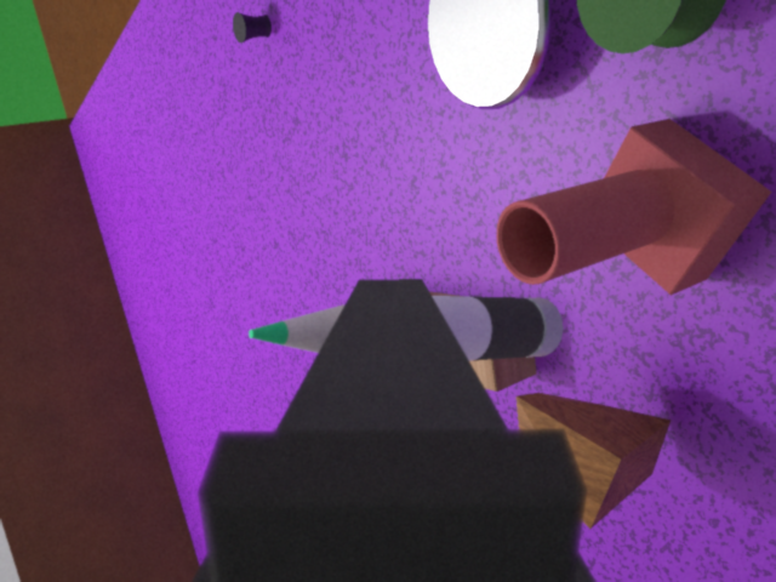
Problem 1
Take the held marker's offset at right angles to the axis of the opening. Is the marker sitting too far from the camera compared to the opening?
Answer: No

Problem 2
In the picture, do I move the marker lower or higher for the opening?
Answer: Move it higher in the picture.

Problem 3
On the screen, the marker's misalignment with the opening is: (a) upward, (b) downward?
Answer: (b) downward

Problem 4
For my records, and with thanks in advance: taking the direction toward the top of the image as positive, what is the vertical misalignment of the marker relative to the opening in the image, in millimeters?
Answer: -25 mm

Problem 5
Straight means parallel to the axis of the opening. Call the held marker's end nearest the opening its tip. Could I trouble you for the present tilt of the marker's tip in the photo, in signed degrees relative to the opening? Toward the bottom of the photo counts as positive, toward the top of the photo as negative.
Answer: +14°

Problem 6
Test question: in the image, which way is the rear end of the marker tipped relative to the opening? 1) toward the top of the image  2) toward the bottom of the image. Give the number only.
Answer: 1

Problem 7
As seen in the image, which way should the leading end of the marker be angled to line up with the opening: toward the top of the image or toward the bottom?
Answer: top

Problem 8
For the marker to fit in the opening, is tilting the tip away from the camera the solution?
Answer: No

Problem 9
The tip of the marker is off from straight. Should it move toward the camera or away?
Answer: toward
